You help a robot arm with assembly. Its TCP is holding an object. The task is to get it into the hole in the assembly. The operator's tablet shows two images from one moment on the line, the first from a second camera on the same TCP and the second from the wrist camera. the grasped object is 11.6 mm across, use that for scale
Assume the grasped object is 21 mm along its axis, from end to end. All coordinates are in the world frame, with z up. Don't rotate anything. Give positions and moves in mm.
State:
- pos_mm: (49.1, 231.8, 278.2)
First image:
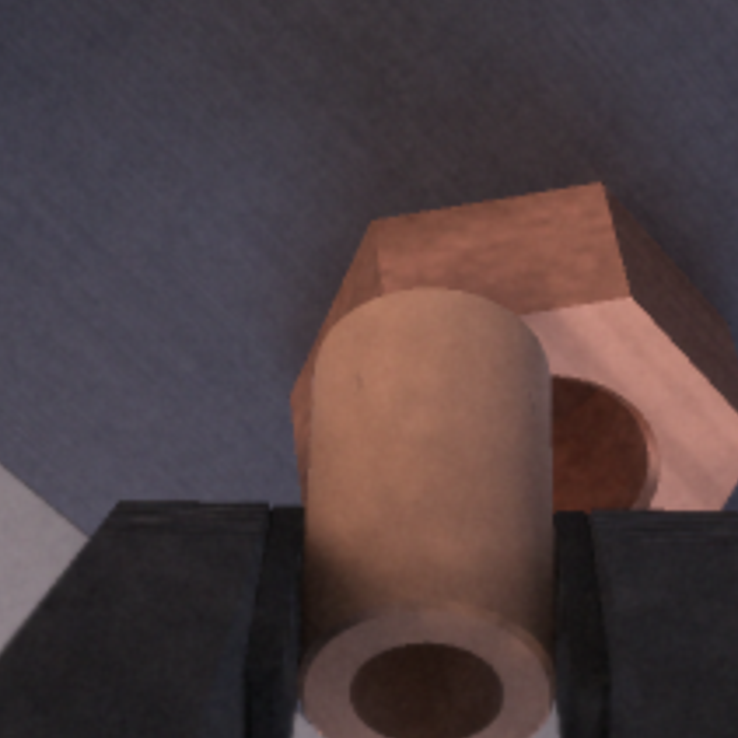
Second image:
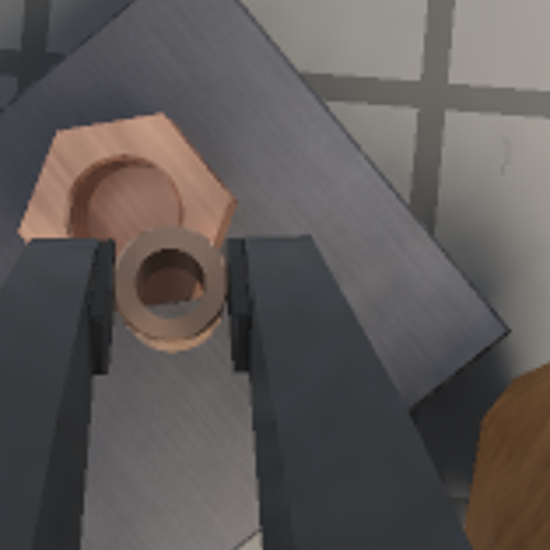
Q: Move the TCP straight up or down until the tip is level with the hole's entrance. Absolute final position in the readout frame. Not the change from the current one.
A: (49.1, 231.8, 274.8)
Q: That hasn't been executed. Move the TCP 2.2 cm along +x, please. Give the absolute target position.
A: (71.1, 231.8, 278.2)
